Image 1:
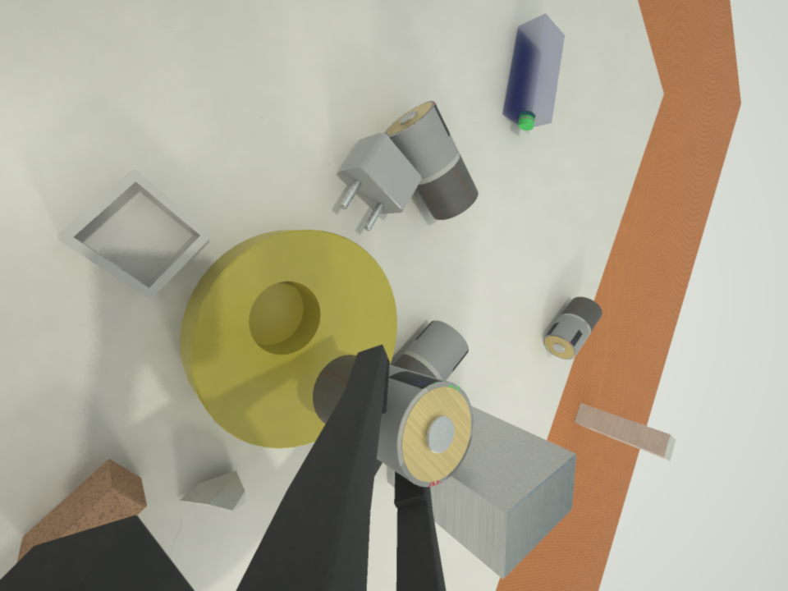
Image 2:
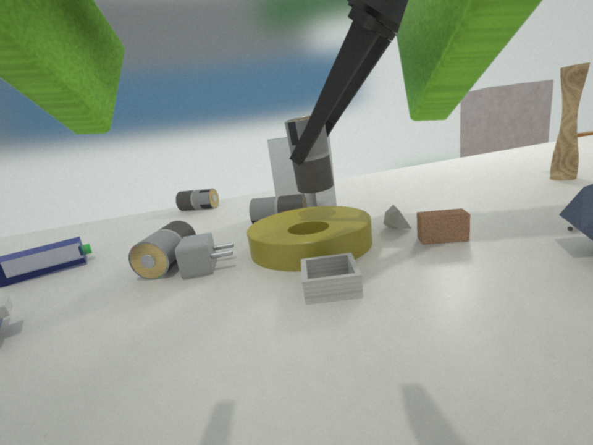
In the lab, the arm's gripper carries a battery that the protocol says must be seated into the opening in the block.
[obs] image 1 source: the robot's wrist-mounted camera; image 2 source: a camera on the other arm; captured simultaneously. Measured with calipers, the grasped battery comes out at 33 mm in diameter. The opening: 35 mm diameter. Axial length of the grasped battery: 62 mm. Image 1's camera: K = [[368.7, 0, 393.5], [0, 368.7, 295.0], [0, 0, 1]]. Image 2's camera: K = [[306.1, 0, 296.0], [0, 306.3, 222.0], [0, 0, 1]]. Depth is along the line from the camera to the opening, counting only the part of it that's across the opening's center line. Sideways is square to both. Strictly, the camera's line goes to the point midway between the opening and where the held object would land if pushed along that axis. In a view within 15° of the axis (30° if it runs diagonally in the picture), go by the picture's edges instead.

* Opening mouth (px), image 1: [286, 318]
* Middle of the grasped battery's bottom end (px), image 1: [346, 391]
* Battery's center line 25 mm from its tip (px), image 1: [376, 405]
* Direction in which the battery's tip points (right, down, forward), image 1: [-0.59, -0.01, 0.81]
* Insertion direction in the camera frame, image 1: [-0.63, -0.13, 0.76]
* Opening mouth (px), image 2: [308, 227]
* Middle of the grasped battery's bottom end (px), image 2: [315, 187]
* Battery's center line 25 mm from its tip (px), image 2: [311, 160]
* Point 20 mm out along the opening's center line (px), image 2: [305, 204]
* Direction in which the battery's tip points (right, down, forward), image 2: [0.19, 0.90, 0.39]
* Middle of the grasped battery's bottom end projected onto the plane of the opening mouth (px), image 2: [319, 216]
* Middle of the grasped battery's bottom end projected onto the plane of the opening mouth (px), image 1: [318, 373]
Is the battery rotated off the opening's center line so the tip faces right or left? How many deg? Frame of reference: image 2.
3.1° right
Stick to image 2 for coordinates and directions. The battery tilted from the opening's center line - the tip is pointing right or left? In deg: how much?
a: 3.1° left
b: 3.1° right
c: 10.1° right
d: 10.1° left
b
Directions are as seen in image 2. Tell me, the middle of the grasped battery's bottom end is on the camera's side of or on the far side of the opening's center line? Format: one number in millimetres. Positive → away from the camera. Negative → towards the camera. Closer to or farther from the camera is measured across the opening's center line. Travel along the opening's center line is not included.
33
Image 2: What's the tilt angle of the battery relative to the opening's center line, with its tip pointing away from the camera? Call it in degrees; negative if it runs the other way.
7.2
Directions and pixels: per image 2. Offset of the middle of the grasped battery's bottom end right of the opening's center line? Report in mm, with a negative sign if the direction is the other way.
11
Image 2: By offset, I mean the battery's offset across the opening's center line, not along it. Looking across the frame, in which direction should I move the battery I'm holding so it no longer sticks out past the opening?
To the left.
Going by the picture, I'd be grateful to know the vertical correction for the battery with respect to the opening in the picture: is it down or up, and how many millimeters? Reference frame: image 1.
Up, 16 mm
